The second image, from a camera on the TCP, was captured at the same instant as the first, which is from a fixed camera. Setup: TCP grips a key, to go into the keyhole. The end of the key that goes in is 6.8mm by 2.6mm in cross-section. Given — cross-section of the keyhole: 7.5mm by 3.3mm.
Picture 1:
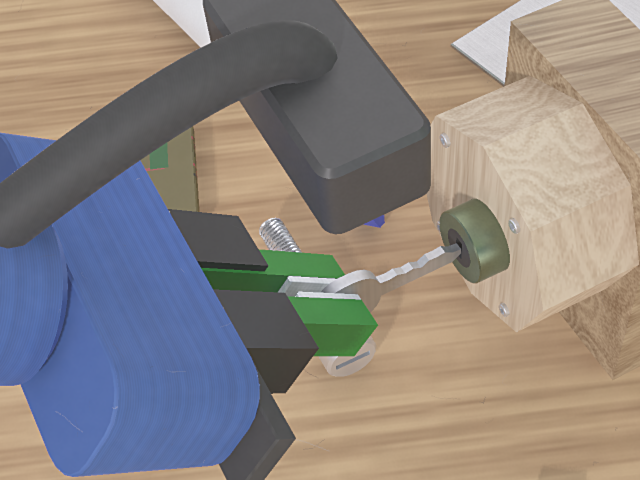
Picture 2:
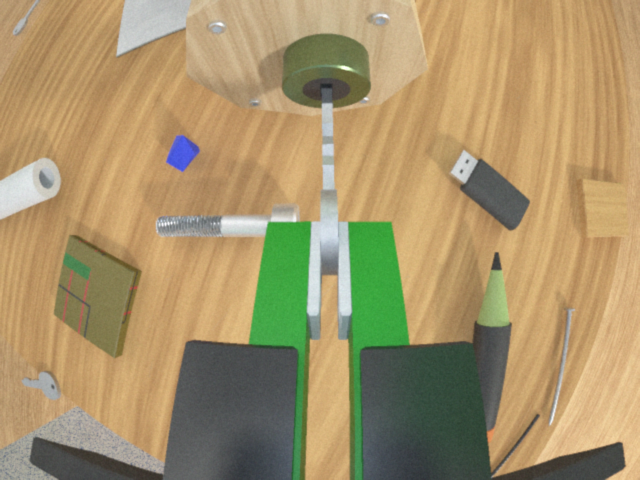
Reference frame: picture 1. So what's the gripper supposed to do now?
It's lined up and straight, so push it straight in.
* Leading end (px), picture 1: (458, 248)
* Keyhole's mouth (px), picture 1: (458, 248)
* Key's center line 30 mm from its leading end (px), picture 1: (371, 289)
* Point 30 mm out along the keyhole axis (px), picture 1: (371, 288)
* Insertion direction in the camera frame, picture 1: [0.89, -0.39, 0.24]
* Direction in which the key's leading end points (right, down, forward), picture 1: [0.88, -0.40, 0.25]
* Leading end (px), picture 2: (326, 90)
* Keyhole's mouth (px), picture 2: (326, 90)
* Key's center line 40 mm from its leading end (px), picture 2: (329, 241)
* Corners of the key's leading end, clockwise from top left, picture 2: (321, 88), (331, 88), (331, 92), (321, 92)
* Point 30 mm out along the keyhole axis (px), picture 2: (327, 199)
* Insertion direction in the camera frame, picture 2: [0.00, -1.00, 0.04]
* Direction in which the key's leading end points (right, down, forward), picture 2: [-0.01, -1.00, 0.04]
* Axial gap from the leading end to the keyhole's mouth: 0.02 cm
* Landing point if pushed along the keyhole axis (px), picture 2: (326, 89)
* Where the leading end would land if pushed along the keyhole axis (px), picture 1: (459, 248)
